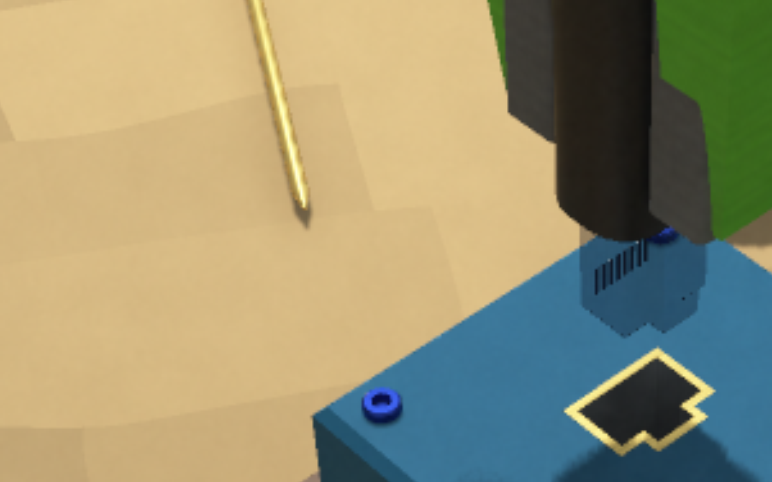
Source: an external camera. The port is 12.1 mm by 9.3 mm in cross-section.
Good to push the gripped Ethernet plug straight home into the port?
Yes. It's lined up and straight, so push it straight in.
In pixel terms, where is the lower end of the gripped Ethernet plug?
(643, 296)
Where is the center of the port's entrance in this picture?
(639, 401)
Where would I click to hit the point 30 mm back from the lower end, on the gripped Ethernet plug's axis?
(646, 66)
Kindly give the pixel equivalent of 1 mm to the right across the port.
9.2
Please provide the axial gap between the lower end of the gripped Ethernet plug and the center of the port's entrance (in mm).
15.6 mm
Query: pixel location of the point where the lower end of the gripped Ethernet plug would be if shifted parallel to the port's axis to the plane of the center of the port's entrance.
(641, 400)
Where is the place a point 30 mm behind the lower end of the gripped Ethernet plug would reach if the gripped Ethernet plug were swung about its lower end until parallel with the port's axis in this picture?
(648, 66)
